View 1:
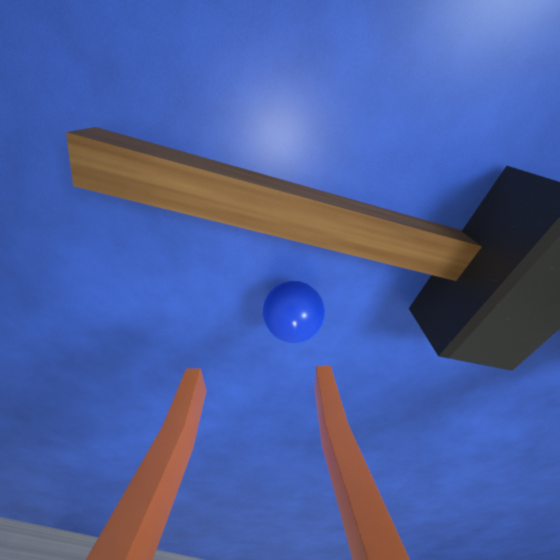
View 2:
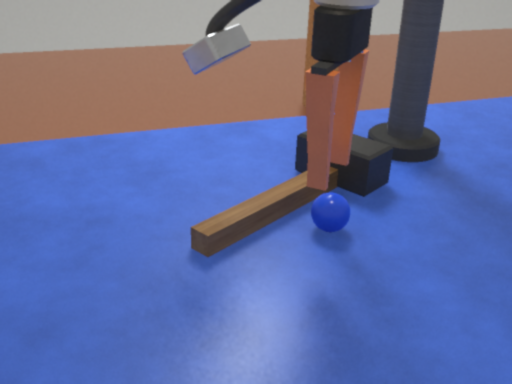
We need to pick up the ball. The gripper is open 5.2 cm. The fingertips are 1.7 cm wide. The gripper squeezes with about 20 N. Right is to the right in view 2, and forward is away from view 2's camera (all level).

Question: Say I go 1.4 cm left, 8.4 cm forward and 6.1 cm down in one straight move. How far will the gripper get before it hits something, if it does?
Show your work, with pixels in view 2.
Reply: Path of the gripper's tip: [328, 174] to [301, 191]
Height above the table: 6.6 cm to 0.6 cm
After 7.8 cm, a finger hits the mallet at [309, 176].
Answer: About 7.8 cm
